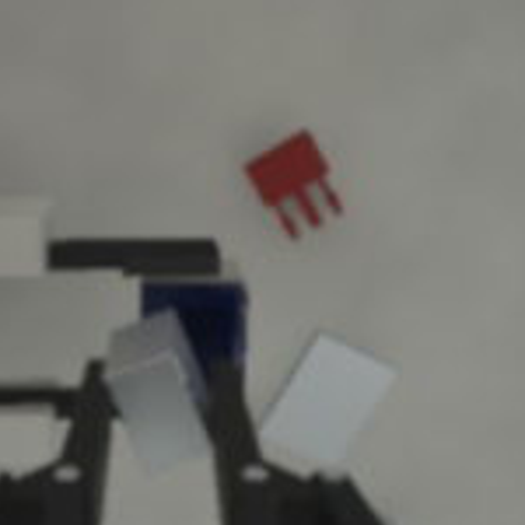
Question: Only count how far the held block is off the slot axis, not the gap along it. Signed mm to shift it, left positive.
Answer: -9 mm
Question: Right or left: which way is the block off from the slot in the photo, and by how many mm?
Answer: Left, 9 mm
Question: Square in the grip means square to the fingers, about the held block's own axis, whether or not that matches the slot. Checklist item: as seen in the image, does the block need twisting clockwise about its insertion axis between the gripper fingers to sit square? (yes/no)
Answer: Yes
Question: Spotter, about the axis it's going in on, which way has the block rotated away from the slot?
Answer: Counterclockwise
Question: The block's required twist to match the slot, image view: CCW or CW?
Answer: CW
